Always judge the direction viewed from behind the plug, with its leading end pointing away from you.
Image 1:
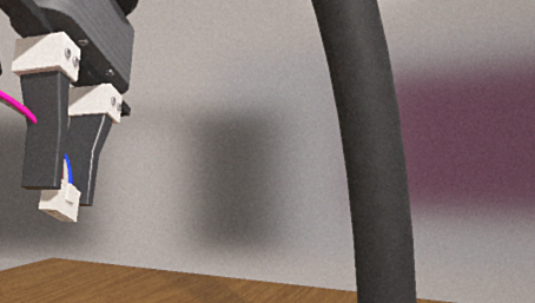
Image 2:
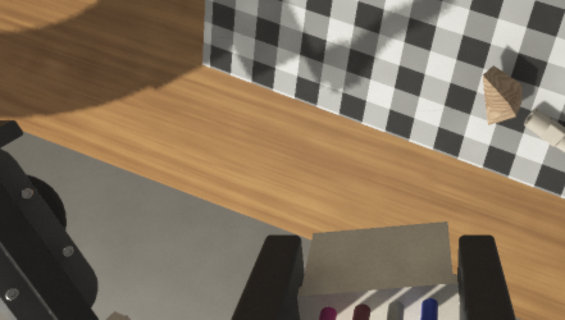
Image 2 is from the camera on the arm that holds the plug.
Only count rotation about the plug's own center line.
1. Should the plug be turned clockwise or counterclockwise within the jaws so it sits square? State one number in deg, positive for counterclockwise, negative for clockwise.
-6
